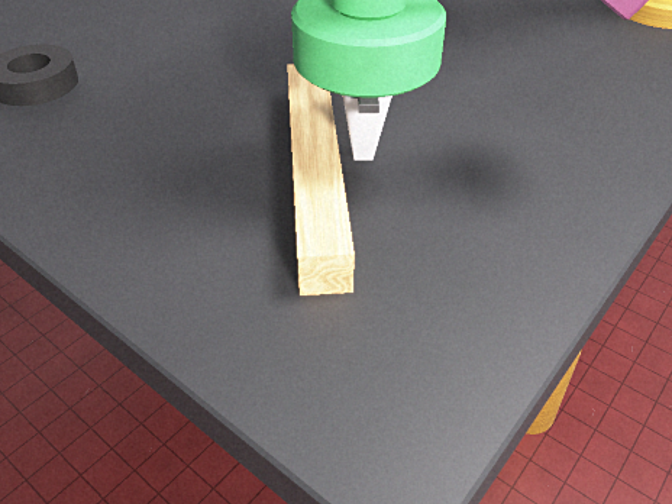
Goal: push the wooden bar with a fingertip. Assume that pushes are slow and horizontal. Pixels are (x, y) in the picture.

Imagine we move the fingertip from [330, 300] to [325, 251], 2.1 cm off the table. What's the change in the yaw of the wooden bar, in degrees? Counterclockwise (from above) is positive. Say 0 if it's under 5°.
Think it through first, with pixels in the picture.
In the picture, it goes mostly up.
The center of mass is at [314, 160]. Projected to the push's height, it's at [314, 151].
The push's line passes through the center of mass.
Pushing up, through the center of mass, slides it with almost no turn.
Answer: 0
